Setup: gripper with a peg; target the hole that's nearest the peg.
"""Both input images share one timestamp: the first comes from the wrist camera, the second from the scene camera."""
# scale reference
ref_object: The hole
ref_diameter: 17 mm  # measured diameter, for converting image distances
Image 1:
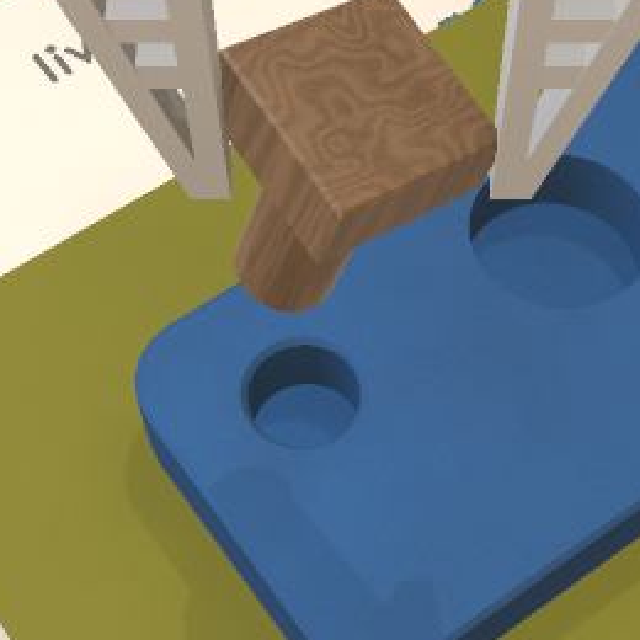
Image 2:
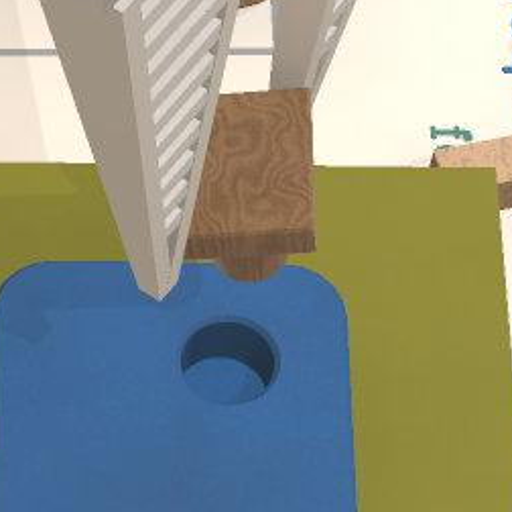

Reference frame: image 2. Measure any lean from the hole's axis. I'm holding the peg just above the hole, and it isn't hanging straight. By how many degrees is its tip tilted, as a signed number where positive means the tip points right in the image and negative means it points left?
7°

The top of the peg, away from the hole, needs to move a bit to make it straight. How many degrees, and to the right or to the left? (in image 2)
7° to the right

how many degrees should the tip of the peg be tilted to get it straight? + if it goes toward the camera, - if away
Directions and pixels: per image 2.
+15°

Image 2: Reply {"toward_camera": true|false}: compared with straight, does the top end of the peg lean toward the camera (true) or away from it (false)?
{"toward_camera": true}

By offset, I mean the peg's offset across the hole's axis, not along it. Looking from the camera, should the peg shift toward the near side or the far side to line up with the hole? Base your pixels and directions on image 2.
Near side

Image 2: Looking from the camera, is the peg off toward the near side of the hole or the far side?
Far side
